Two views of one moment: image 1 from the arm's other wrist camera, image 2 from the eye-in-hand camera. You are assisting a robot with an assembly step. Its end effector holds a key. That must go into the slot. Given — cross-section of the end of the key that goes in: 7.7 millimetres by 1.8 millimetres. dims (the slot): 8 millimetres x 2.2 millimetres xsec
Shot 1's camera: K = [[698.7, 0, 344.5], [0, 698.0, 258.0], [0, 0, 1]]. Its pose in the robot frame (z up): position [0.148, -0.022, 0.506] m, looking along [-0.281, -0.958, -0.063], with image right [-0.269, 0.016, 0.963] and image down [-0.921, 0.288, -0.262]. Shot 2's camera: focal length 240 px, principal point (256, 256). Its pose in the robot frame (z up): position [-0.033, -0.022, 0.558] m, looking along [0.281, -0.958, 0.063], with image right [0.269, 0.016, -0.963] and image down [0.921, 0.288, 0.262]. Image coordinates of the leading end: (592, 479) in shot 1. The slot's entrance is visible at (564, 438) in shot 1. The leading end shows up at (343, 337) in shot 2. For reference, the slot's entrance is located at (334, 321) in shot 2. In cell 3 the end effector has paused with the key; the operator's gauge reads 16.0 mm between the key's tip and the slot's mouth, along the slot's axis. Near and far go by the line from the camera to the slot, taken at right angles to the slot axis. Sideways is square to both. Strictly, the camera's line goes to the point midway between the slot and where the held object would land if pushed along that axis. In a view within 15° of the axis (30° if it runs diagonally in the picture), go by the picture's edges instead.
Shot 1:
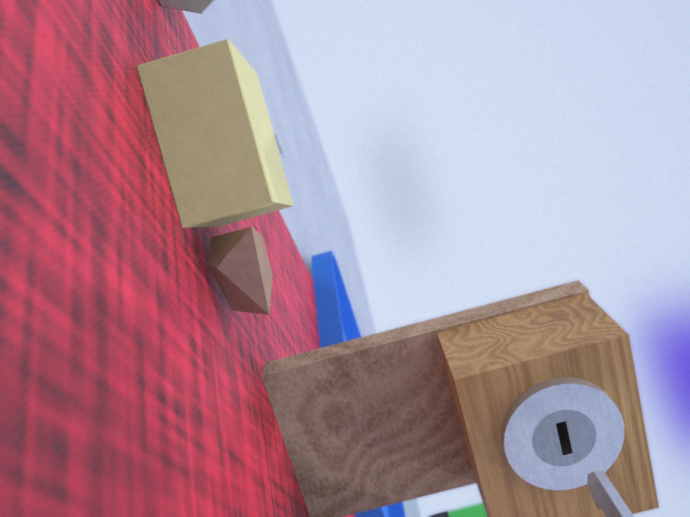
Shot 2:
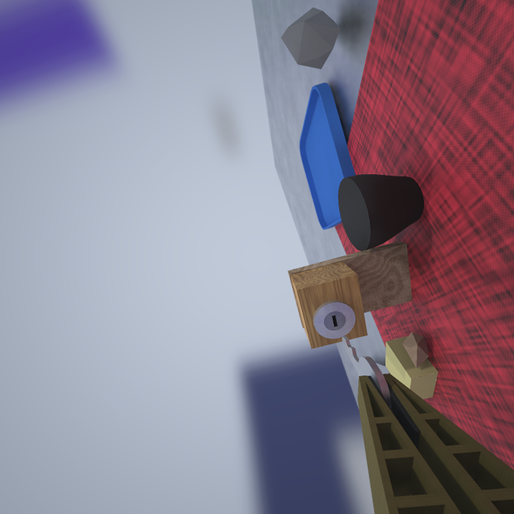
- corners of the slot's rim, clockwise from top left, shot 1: (555, 423), (565, 420), (572, 452), (562, 455)
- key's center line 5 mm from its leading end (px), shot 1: (602, 495)
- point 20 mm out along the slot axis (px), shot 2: (346, 341)
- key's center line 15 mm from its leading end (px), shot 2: (354, 356)
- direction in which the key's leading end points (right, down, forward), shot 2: [0.00, -0.29, 0.96]
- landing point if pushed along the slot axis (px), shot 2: (334, 322)
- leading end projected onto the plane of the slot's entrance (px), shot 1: (565, 434)

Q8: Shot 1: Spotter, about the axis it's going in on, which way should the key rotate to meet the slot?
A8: Counterclockwise

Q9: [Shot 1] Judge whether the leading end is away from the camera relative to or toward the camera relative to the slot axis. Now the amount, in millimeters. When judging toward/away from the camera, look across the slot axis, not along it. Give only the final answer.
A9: toward, 0.6 mm

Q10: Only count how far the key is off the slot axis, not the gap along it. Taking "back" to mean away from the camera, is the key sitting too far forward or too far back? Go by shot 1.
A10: too far forward

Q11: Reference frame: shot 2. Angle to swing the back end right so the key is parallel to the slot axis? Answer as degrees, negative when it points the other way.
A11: 1

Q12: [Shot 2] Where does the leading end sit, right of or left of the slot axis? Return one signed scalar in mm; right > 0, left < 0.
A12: -0.6
